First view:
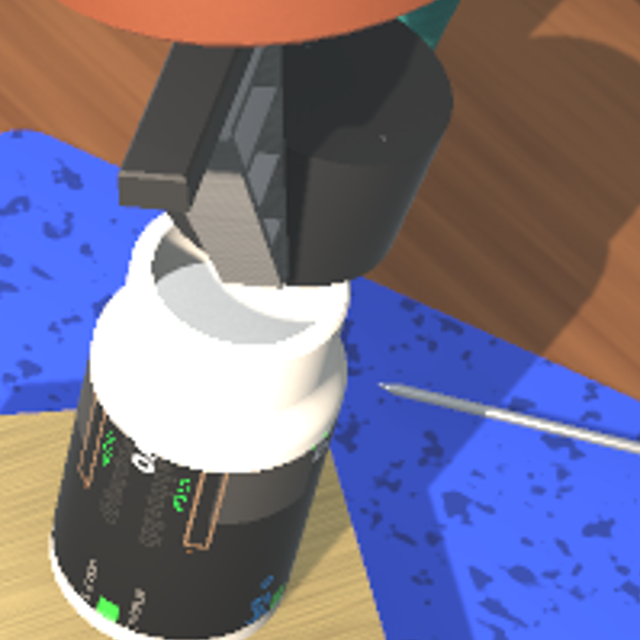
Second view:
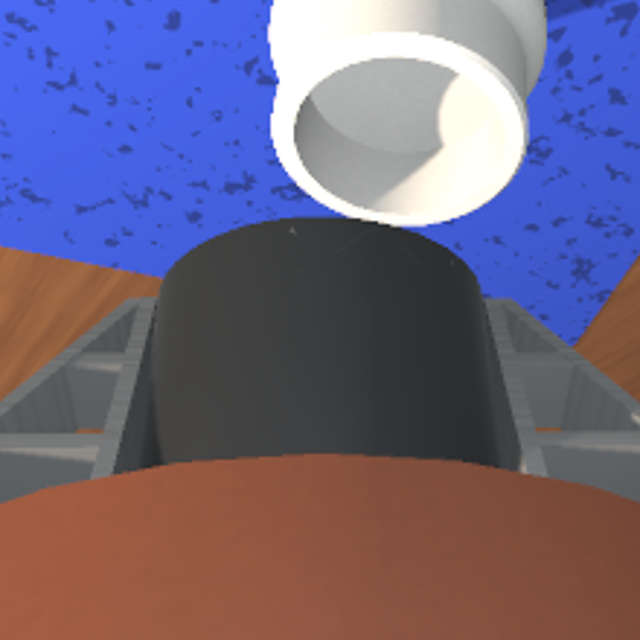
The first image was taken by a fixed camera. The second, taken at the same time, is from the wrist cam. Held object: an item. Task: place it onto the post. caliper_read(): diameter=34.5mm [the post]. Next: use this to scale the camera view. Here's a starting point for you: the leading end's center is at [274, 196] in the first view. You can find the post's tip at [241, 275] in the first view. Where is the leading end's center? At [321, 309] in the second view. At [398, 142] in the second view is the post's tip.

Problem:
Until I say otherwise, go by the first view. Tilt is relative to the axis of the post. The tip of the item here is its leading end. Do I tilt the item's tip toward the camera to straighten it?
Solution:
No.
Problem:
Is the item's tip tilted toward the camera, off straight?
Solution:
Yes.
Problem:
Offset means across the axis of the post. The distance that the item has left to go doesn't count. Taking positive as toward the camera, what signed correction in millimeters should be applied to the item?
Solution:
-8 mm
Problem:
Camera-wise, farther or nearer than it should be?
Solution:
Nearer
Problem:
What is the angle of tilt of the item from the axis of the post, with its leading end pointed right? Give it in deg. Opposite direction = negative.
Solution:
-6.6
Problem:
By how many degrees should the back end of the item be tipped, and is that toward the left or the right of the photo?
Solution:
6.6°, toward the left.
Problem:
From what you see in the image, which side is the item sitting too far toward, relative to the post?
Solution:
The right
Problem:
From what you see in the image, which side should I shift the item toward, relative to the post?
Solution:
The left
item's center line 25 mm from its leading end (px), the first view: [326, 75]
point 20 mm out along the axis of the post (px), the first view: [263, 190]
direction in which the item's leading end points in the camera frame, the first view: [-0.18, 0.63, 0.75]
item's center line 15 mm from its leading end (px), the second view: [320, 428]
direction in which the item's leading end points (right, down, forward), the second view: [-0.01, -0.84, 0.55]
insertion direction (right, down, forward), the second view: [0.09, -0.77, 0.63]
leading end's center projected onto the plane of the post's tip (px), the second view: [343, 151]
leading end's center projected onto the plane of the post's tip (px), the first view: [243, 313]
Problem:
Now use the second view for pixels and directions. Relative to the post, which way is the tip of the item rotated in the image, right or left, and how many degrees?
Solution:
Left, 6.5 degrees
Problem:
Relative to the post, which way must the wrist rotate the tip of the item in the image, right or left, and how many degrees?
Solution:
Right, 6.5 degrees
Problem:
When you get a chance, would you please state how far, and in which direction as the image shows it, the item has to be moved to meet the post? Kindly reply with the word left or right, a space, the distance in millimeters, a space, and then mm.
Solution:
right 7 mm
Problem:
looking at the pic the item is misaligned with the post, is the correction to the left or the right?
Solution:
to the right
